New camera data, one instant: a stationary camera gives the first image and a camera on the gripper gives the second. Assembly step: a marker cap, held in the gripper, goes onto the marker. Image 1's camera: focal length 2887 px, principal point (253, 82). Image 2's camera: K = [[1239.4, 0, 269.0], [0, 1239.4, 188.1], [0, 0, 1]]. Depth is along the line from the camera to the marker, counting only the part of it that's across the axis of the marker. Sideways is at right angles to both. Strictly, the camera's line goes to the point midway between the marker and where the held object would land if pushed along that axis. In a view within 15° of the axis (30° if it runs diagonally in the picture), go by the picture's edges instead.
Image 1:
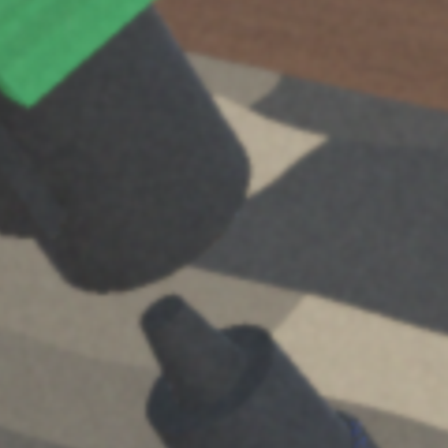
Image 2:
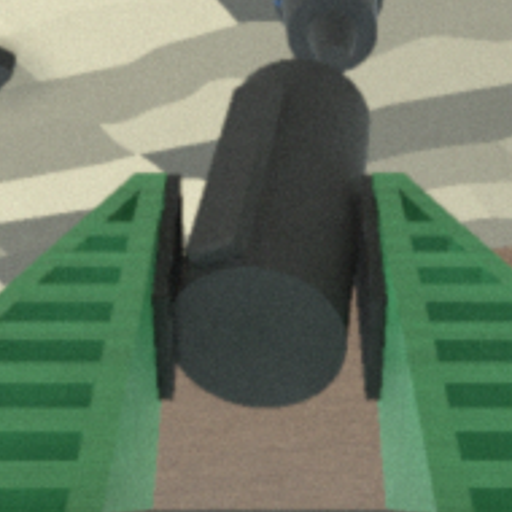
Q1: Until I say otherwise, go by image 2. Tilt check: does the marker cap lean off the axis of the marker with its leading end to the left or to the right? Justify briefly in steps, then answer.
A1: Leading end at (300, 120)
30 mm back along its center line: (271, 261)
If it were straight, that would be at (306, 262)
The difference has a component of 34.2 px to the left
At about 9.51 px/mm, that's 34.2 / 9.51 = 3.6 mm
Its back end leans asin(3.6 / 30) = 7° that way, so its leading end points to the right
Answer: Right
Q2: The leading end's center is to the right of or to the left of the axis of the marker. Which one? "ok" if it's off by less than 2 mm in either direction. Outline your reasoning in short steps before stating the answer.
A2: Leading end at (300, 120), marker at (334, 59)
Gap along the axis ≈ 10.0 mm
Pushed straight on, it lands at (298, 82)
Its miss has a component of 37.6 px to the left
Scale that way ≈ 7.62 px/mm
Offset = 37.6 / 7.62 = 4.9 mm
Answer: Left
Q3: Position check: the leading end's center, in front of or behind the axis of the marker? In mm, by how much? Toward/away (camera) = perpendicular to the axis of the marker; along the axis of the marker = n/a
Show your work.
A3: Image 2: leading end at (300, 120), marker at (334, 59)
Image 1: leading end at (152, 211), marker at (160, 312)
Let g be the gap along the axis, d the offset away from image 2's camera, and s the offset to the right in image 2
s ≈ -4.9 mm
In image 2 it looks 7.0 mm out along the axis: 0.46 g + 0.89 d + 0.03 s = 7.0
In image 1 it looks 6.7 mm out along the axis: 0.87 g + 0.13 d + 0.48 s = 6.7
Solving: g = 10.0 mm, d = 2.9 mm
Answer: Behind, 2.9 mm
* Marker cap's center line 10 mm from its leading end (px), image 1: (91, 122)
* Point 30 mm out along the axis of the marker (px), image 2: (346, 184)
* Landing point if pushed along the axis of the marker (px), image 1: (217, 301)
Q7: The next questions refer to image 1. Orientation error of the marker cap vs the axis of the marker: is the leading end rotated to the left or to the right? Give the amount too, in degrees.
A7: Left, 1 degree
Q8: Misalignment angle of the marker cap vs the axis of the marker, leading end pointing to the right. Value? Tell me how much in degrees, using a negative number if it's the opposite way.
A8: -1
